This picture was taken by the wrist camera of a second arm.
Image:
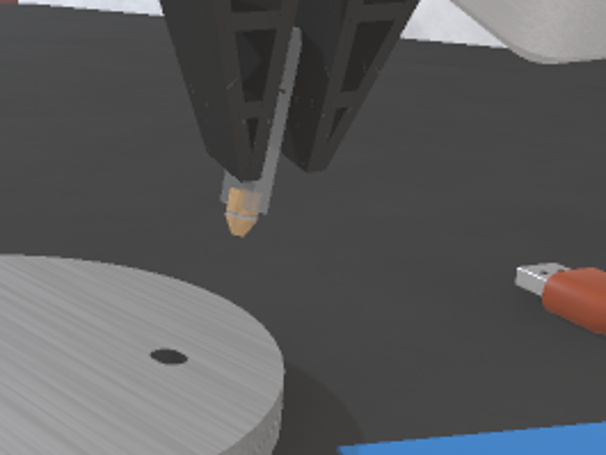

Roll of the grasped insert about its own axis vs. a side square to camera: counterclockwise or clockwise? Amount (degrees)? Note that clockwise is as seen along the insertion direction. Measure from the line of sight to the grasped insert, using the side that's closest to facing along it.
Unclear from this view: probably between 23° counterclockwise and 52° counterclockwise. I'd look again from closer, or from another side.

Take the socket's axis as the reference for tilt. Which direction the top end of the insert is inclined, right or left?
It is inclined to the right.

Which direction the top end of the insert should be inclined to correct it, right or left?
It should be inclined to the left.

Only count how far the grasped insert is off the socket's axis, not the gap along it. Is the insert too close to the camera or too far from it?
Too far

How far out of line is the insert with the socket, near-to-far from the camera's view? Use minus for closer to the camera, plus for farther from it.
+2 mm

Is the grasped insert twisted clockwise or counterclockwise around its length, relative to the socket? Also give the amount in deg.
Can't tell exactly from this view: probably between 33° clockwise and 3° clockwise. A closer look or another angle would help.
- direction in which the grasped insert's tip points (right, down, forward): [-0.18, 0.98, 0.12]
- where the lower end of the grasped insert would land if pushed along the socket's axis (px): [231, 354]
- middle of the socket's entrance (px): [168, 356]
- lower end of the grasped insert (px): [237, 234]

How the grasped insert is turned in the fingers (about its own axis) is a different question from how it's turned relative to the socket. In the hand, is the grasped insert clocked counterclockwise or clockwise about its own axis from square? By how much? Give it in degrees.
Hard to tell from this view: somewhere between 22° clockwise and 8° counterclockwise. A closer look or another angle would help.

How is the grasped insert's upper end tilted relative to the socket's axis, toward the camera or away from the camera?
away

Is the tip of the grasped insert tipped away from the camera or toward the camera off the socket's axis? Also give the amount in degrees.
toward, 10°
